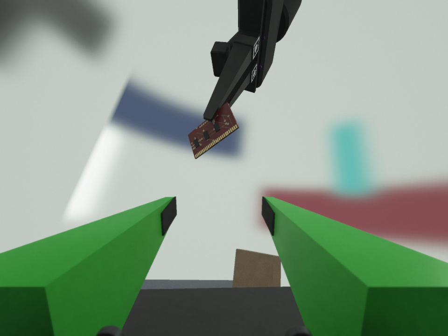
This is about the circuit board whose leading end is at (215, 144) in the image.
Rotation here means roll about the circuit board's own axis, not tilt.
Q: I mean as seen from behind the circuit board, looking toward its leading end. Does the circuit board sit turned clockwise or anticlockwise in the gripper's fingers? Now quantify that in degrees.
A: Clockwise, 31°
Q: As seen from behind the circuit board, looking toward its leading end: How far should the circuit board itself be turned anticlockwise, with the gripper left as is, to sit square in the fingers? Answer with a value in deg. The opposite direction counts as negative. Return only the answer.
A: 31
